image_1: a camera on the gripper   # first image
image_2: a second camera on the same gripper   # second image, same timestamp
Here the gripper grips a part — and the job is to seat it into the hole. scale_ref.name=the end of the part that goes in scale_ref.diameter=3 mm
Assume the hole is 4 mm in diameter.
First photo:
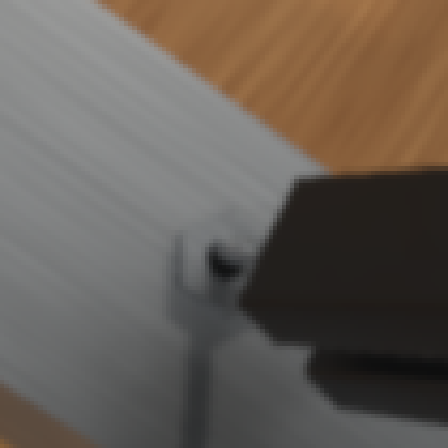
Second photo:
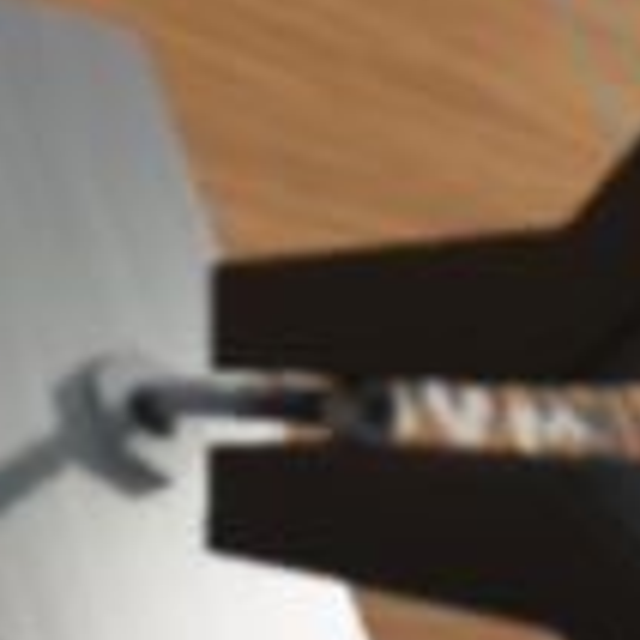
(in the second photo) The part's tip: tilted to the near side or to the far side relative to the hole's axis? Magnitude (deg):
26° to the far side
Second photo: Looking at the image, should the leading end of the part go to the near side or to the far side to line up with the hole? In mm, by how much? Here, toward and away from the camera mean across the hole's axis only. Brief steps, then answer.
The second photo: tip at (167, 395), hole at (154, 411)
The first photo: tip at (228, 246), hole at (227, 261)
Let g be the gap along the axis, d the offset away from the second photo's camera, and s the offset downward in the second photo
s ≈ -0.4 mm
In the second photo it looks 1.5 mm out along the axis: 0.81 g + 0.59 d = 1.5
In the first photo it looks -1.2 mm across the axis (down is positive): -0.71 d + 0.71 s = -1.2
Solving: g = 0.9 mm, d = 1.3 mm
=> 1.3 mm to the near side
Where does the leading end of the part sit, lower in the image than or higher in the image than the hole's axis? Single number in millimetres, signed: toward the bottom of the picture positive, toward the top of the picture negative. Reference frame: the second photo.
-0.4
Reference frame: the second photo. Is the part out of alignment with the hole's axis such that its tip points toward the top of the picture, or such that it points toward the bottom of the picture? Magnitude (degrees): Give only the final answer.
21° up
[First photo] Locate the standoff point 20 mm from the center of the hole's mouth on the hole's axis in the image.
(306, 200)
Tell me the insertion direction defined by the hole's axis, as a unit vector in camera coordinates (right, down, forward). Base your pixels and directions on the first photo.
[-0.44, 0.32, 0.84]
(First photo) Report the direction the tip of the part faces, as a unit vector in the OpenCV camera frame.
[-0.67, -0.18, 0.72]
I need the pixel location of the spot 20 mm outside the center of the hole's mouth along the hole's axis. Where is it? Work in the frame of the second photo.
(342, 280)
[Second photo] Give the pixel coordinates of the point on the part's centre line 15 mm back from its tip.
(288, 404)
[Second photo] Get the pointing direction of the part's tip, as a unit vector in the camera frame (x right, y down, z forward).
[-0.62, 0.01, 0.79]
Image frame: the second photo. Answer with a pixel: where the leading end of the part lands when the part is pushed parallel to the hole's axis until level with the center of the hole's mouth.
(159, 400)
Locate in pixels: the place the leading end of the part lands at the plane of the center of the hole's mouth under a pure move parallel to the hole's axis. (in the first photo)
(225, 249)
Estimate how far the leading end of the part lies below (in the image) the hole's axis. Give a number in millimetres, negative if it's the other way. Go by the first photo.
-1.3
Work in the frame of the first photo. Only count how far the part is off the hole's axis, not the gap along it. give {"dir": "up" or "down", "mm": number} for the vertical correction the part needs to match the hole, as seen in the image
{"dir": "down", "mm": 1.3}
